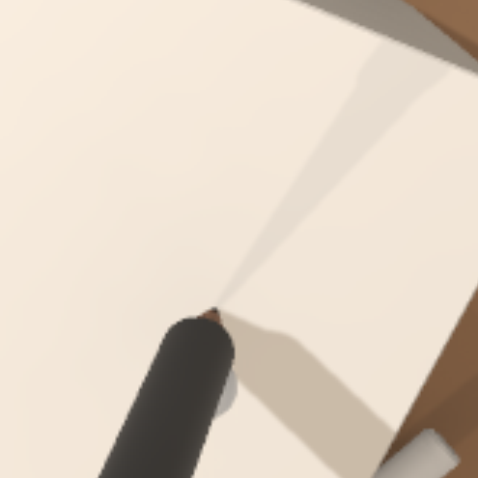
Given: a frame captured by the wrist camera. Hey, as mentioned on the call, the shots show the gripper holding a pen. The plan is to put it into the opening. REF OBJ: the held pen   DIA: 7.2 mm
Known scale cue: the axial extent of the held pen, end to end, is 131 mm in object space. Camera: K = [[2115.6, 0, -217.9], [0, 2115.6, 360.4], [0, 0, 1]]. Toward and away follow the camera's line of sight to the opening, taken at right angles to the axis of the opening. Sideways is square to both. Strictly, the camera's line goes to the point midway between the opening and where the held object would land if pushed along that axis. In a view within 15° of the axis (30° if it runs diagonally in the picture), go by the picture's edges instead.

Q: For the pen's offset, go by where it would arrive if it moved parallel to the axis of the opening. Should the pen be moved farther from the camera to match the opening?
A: Yes
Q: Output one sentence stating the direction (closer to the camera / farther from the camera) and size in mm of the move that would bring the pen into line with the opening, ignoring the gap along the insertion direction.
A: Move it 7.7 mm farther from the camera.
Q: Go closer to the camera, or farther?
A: Farther.
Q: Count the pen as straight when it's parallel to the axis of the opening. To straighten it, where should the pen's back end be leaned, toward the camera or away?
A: It should be leaned away from the camera.
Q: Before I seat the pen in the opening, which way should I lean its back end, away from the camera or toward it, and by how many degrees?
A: Away from the camera, by 9 degrees.
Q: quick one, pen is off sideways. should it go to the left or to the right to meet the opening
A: to the left
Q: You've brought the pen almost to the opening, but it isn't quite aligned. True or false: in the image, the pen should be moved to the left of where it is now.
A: True
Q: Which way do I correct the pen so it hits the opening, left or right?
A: left
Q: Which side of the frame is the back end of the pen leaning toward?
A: Left
